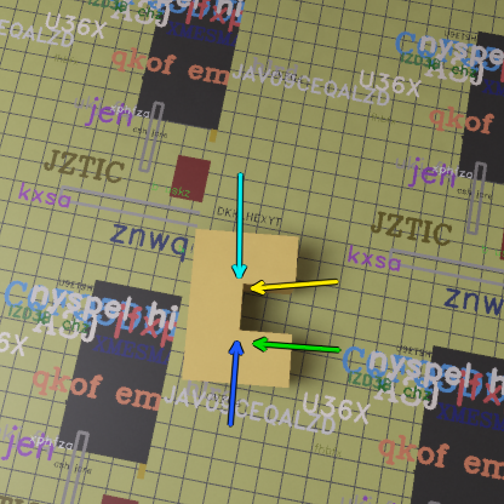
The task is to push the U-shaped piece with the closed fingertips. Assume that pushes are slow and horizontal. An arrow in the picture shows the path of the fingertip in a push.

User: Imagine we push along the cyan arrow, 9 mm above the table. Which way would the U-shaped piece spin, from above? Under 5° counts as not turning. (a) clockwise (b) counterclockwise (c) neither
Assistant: c
